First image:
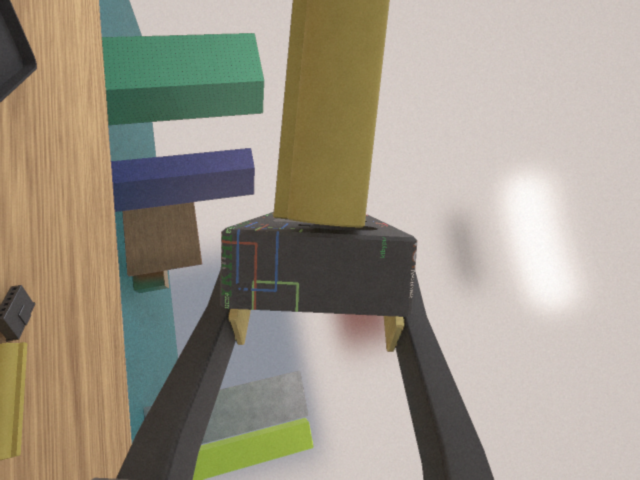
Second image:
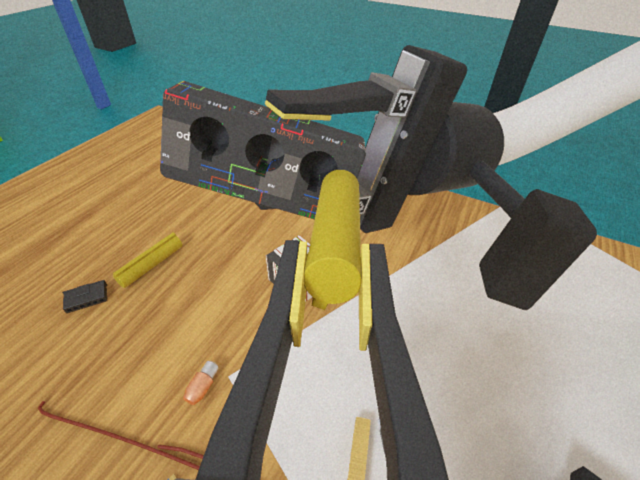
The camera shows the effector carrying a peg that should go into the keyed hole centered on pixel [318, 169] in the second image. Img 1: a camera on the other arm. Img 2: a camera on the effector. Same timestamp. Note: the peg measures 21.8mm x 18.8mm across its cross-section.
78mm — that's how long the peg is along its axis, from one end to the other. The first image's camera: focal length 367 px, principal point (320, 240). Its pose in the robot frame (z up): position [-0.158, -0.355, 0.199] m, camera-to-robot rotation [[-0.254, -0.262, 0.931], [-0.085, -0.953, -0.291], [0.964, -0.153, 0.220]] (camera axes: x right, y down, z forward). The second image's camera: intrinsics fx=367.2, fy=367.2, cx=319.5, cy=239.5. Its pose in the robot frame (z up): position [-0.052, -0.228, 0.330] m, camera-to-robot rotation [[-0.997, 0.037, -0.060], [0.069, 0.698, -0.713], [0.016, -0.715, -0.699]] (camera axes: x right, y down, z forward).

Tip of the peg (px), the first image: (325, 223)
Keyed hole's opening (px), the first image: (343, 226)
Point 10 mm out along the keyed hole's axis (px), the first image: (345, 190)
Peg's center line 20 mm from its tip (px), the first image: (334, 138)
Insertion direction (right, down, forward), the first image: [-0.04, 0.99, 0.12]
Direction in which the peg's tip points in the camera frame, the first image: [-0.10, 0.99, 0.09]
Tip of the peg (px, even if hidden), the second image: (340, 187)
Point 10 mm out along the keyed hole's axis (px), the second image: (317, 178)
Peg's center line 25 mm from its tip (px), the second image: (338, 209)
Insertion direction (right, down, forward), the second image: [0.06, -0.57, 0.82]
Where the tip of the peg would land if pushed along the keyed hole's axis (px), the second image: (340, 185)
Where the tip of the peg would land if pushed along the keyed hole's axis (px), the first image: (325, 230)

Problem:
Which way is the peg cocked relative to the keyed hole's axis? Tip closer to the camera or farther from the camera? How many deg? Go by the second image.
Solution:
4° farther

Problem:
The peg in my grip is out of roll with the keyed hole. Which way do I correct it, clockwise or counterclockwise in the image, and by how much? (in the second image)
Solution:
Counterclockwise, by 5°.

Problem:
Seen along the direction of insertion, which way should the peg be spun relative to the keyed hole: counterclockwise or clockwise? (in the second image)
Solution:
It should be spun counterclockwise.

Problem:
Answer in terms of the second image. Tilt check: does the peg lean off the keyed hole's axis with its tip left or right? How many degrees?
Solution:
1° right

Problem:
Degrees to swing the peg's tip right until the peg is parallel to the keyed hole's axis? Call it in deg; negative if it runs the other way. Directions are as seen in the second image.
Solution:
-1

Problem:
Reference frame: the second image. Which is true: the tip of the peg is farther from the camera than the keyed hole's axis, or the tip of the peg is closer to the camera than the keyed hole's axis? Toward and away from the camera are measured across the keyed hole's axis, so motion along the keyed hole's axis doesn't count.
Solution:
Farther

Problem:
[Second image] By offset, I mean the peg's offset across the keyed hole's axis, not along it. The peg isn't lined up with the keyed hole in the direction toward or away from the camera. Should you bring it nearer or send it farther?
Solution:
Nearer

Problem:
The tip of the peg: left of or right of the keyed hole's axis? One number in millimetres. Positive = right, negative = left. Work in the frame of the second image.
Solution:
11.7

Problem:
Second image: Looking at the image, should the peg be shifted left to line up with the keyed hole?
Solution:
Yes

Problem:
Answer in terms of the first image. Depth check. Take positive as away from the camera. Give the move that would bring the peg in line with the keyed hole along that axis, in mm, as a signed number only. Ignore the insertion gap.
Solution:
+13.2
